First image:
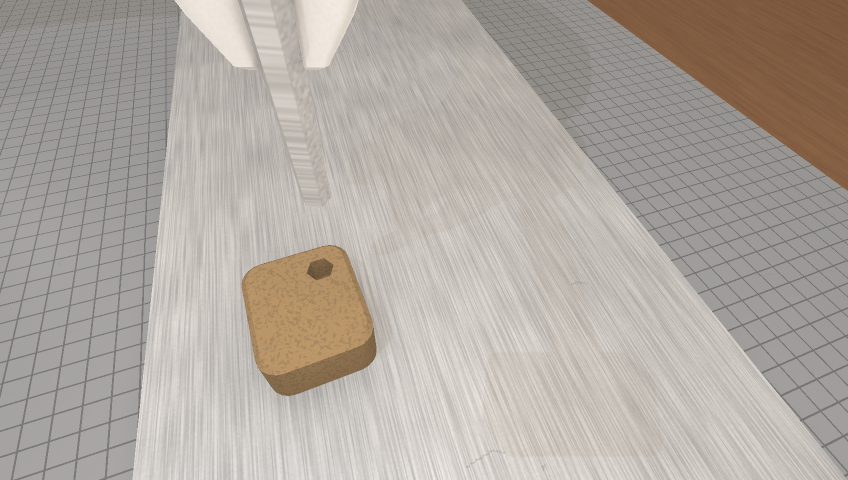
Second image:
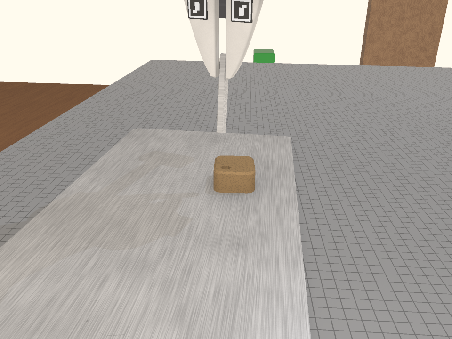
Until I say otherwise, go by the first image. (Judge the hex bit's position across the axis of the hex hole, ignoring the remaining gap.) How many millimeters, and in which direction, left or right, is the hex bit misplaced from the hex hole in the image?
4.5 mm, right
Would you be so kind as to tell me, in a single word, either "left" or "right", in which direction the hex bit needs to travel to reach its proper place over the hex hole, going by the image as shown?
left
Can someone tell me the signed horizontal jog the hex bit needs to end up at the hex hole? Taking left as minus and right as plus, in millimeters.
-4.5 mm
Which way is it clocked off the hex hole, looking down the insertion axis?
Clockwise
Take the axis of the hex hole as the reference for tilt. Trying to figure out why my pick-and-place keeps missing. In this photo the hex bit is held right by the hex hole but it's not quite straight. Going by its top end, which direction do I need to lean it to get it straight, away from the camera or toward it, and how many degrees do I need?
Away from the camera, 12.2°
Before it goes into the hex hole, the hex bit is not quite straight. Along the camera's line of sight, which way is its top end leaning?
Toward the camera
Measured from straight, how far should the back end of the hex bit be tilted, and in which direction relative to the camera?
12.2°, away from the camera
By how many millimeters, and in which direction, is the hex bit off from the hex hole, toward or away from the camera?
1.5 mm away from the camera
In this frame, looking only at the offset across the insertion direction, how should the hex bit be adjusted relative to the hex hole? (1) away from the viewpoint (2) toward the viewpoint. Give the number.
2
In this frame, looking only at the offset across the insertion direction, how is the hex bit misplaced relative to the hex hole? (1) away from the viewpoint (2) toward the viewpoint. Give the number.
1
